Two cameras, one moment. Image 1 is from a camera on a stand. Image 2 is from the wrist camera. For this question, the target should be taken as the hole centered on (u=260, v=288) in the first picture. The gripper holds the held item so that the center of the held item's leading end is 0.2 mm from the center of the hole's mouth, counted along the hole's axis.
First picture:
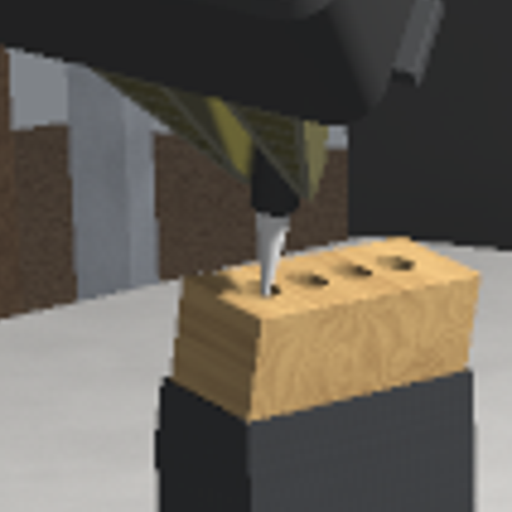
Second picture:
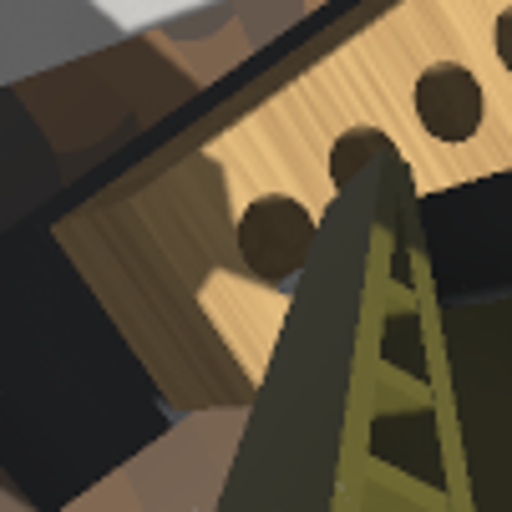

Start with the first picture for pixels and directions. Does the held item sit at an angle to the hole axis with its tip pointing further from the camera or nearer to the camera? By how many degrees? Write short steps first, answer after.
If it were straight, the held item would be seen about 70° from end-on
It's seen about 70° from end-on
Its rear end leans 70 - 70 = 0°
Answer: 0°
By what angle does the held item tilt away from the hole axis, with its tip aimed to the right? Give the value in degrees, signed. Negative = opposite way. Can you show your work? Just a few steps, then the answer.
Tip at (265, 297)
20 mm back along its center line: (273, 214)
If it were straight, that would be at (275, 215)
The difference has a component of 2.8 px to the left
At about 4.39 px/mm, that's 2.8 / 4.39 = 0.6 mm
Its rear end leans asin(0.6 / 20) = 2° that way, so its tip points to the right
Answer: +2
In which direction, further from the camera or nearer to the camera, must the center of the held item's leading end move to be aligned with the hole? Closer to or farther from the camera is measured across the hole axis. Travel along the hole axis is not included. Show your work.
The first picture: tip at (265, 297), hole at (260, 288)
The second picture: tip at (283, 288), hole at (277, 237)
Let g be the gap along the axis, d the offset away from the first picture's camera, and s the offset to the right in the first picture
s ≈ 1.4 mm
In the first picture it looks -1.8 mm out along the axis: 0.94 g + 0.34 d = -1.8
In the second picture it looks 5.7 mm across the axis (down is positive): -0.92 d + 0.4 s = 5.7
Solving: g = 0.1 mm, d = -5.6 mm
Answer: further
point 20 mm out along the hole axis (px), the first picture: (270, 207)
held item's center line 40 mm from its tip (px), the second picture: (471, 243)
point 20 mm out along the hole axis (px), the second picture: (366, 214)
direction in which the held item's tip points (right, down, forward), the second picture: [-0.46, 0.12, 0.88]
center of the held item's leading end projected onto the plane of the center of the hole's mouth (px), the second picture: (283, 288)
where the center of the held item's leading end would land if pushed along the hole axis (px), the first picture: (265, 297)
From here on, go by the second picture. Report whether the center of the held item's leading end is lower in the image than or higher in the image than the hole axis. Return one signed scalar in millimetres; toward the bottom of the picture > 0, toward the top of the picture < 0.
+5.8
